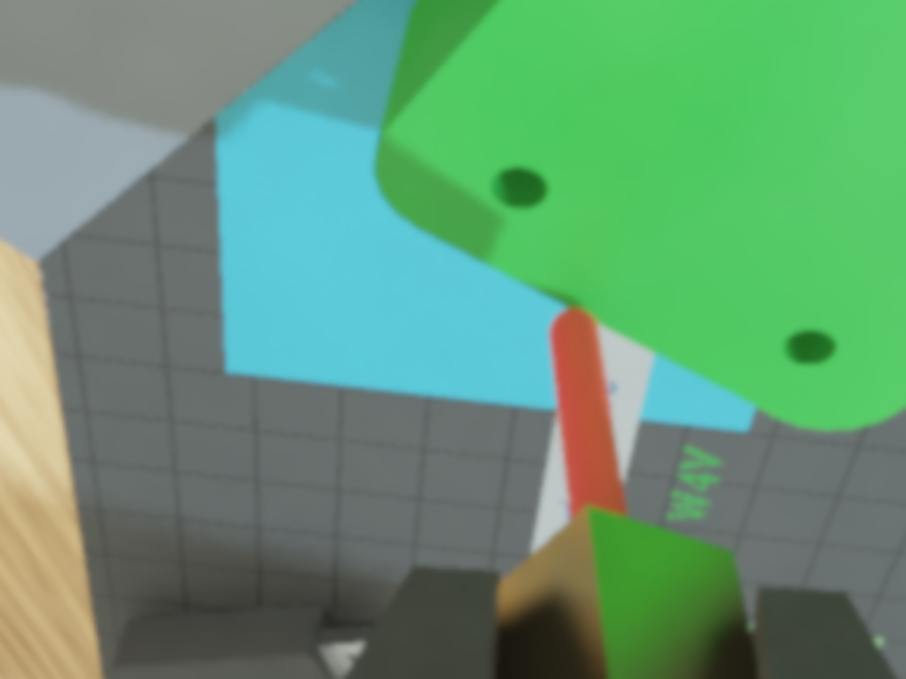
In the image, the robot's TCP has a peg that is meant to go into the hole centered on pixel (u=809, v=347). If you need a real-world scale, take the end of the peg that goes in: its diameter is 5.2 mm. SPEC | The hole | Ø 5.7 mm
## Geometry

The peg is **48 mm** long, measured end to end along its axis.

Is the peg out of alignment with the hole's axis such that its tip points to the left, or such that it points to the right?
left

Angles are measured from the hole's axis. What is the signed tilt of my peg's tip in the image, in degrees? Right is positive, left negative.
-9°

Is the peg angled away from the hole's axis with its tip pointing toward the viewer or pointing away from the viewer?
toward

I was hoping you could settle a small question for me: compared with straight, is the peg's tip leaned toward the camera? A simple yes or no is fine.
Yes

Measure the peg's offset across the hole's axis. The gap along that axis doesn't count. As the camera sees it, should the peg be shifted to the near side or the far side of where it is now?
the far side

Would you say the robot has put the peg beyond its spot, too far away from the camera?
No
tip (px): (571, 314)
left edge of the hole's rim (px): (782, 348)
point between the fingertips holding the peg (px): (625, 623)
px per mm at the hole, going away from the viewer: 6.2
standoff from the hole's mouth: 0.2 mm
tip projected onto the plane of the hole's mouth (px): (571, 312)
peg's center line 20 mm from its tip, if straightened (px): (561, 484)
